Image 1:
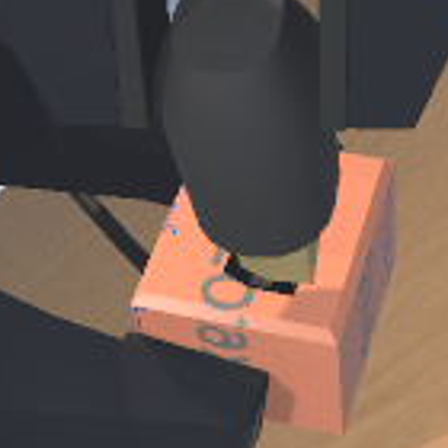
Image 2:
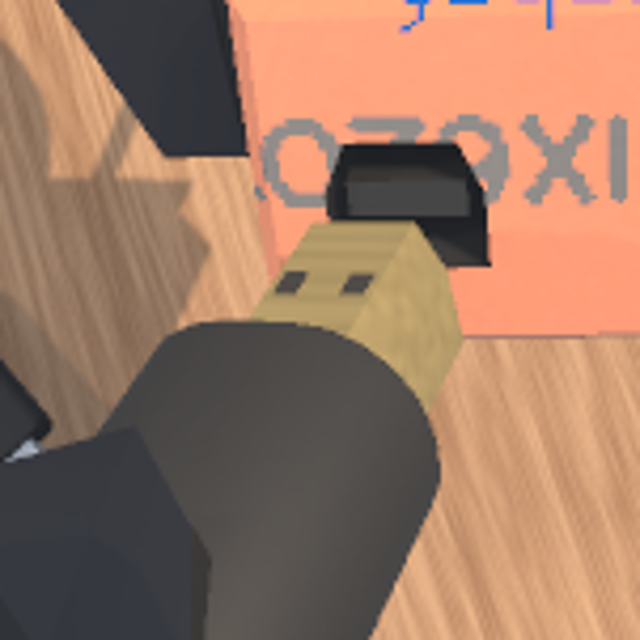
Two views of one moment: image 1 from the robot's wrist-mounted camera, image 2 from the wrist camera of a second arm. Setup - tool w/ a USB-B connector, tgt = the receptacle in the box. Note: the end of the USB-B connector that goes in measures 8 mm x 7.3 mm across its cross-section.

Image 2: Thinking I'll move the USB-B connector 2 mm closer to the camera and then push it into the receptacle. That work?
Not yet. Tilt the USB-B connector's back end 12° right and 4° closer to the camera, pivoting on its tip. Roll it 7° clockwise, as seen from its back end. Then make that move, and guide it straight in.
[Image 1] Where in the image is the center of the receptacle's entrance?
(268, 256)
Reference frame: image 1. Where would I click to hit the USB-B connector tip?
(282, 244)
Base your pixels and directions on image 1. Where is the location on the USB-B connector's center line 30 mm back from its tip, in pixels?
(240, 77)
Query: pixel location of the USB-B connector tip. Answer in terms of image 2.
(379, 279)
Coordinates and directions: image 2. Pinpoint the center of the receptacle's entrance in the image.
(405, 206)
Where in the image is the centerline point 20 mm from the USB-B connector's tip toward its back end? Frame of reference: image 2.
(226, 541)
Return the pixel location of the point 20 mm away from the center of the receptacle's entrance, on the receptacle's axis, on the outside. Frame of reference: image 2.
(351, 453)
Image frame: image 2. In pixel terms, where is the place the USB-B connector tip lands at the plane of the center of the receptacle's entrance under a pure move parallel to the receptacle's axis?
(389, 239)
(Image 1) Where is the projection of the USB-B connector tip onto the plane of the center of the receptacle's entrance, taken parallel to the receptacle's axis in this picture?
(284, 268)
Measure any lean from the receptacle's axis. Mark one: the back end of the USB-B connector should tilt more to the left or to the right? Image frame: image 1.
right
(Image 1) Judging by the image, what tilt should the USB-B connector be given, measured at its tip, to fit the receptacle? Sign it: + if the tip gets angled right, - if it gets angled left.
-4°
